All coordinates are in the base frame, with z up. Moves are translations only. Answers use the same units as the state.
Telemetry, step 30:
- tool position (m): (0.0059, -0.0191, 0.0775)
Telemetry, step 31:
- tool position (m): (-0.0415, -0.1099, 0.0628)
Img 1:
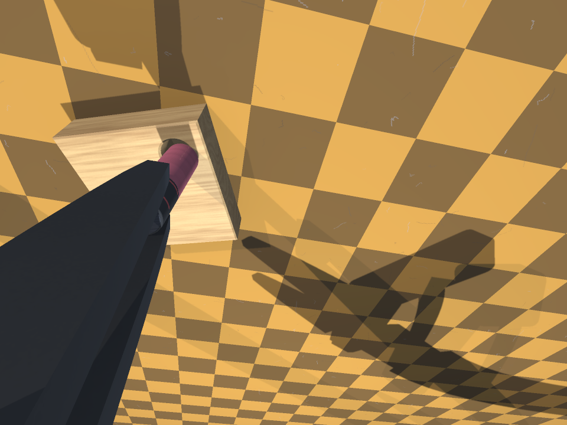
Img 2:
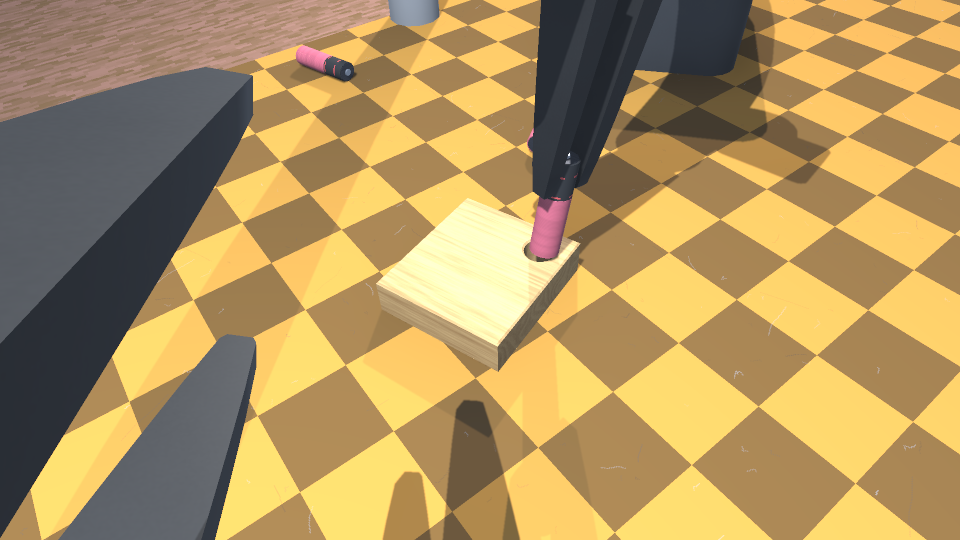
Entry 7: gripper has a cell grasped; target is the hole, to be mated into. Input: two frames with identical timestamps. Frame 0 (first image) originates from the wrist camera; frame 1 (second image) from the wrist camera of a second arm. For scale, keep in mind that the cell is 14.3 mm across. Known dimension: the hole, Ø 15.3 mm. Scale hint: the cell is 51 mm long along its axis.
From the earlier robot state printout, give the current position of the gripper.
(-0.0415, -0.1099, 0.0628)
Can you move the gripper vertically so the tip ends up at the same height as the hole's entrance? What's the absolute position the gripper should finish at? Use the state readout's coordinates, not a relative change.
(-0.0415, -0.1099, 0.0608)
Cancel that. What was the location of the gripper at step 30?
(0.0059, -0.0191, 0.0775)
